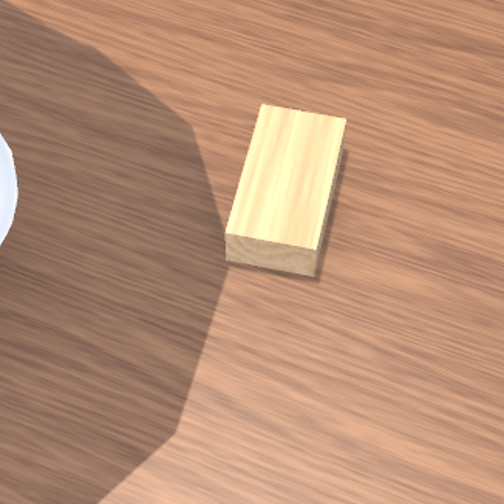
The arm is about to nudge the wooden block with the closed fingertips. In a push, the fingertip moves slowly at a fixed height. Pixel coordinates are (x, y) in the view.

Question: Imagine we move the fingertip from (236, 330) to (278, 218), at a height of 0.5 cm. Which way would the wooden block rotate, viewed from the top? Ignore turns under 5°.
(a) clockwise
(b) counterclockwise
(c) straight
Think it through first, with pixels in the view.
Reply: In the view, it goes mostly up.
The center of mass is at (287, 188). Projected to the push's height, it's at (287, 193).
The push's line passes through the center of mass.
Pushing up, through the center of mass, slides it with almost no turn.
Answer: c
